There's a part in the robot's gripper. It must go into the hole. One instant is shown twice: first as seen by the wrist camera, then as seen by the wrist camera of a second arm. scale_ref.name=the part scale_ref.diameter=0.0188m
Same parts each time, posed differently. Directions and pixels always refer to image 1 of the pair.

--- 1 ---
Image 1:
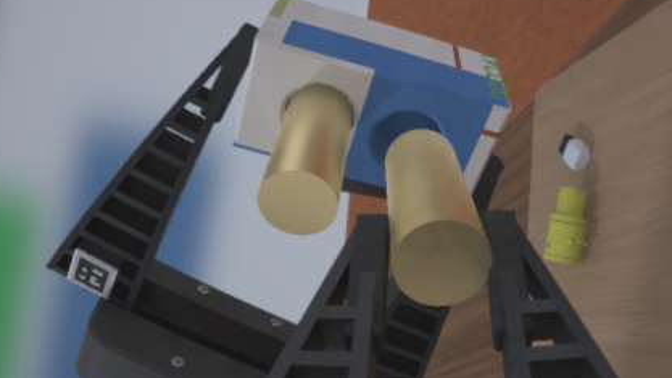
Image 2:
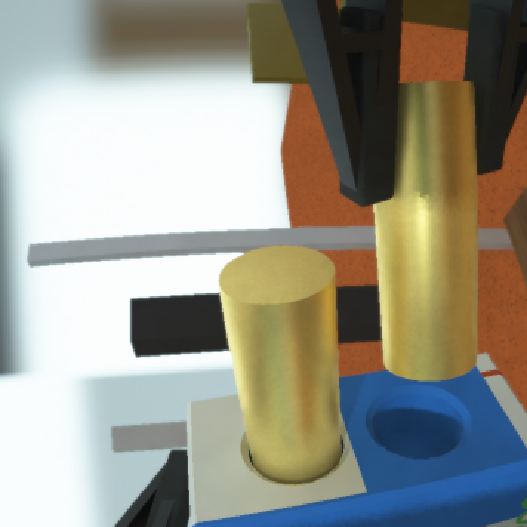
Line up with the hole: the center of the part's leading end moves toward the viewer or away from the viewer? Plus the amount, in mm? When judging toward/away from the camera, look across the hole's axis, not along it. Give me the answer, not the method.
2.1 mm away
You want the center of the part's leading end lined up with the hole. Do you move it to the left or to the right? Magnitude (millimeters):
3.5 mm left
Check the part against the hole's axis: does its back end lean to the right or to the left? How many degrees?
4° right
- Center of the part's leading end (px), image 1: (420, 162)
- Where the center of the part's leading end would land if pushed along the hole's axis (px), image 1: (419, 136)
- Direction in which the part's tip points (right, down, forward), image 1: [-0.07, -0.30, 0.95]

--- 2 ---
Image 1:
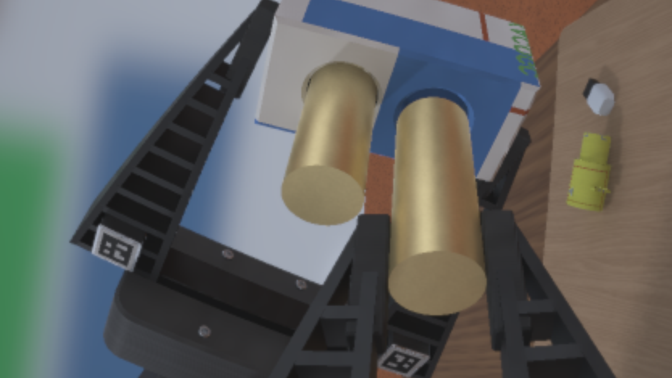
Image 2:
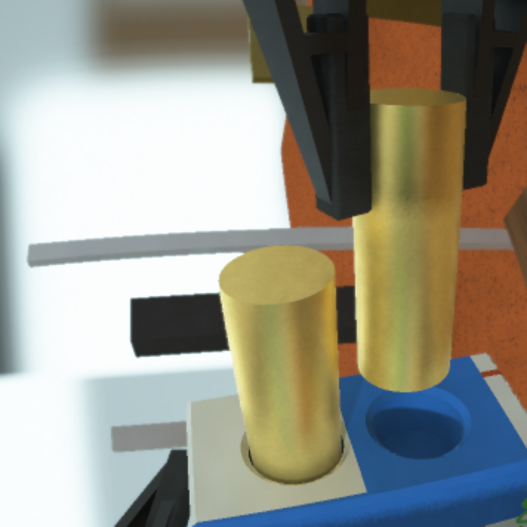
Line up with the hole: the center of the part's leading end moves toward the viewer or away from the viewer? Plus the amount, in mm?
5.9 mm away
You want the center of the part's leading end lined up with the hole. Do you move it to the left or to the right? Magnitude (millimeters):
0.3 mm right
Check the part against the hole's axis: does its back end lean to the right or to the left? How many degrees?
1° right
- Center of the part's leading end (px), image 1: (432, 128)
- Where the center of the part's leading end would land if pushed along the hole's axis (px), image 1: (432, 102)
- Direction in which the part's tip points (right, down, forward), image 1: [0.01, -0.56, 0.83]
